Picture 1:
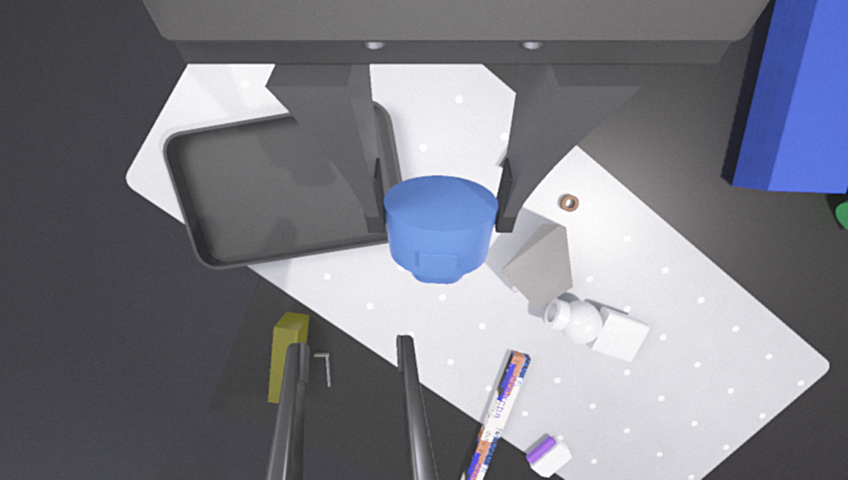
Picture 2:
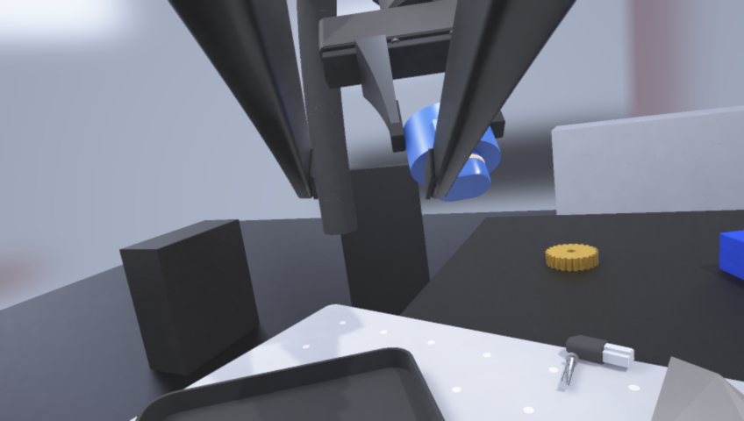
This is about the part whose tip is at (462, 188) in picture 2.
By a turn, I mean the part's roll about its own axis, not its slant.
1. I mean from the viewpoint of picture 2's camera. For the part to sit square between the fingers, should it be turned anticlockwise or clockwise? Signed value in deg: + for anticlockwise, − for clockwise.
-4

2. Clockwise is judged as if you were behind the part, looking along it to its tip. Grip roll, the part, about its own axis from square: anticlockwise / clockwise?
Clockwise

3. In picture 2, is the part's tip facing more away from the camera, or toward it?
Toward
